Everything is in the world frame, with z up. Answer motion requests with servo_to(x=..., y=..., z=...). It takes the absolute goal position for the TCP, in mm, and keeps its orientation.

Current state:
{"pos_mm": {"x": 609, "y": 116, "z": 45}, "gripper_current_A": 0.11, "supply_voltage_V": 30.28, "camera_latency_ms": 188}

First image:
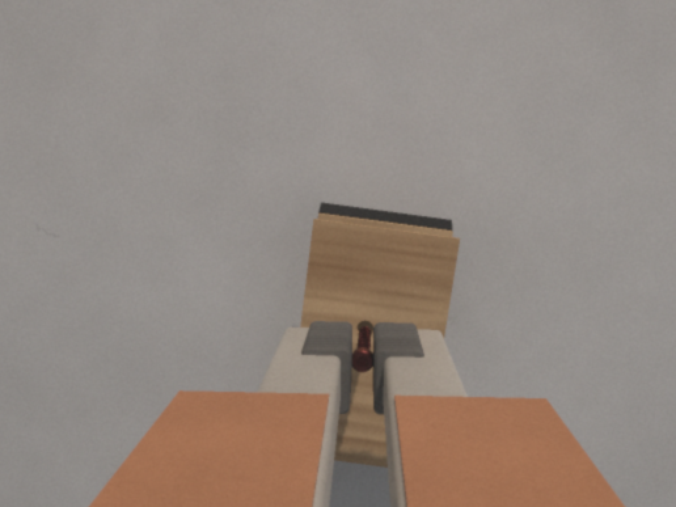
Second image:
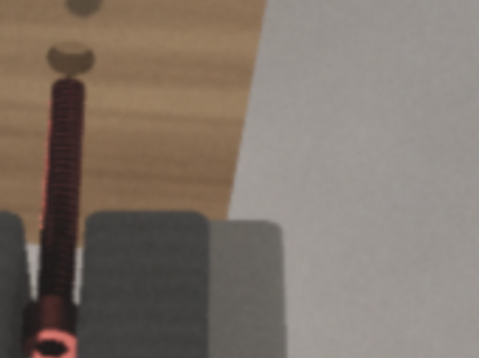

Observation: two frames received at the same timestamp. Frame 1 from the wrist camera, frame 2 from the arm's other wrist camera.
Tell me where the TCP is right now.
{"x": 609, "y": 116, "z": 45}

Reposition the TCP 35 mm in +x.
servo_to(x=644, y=116, z=45)
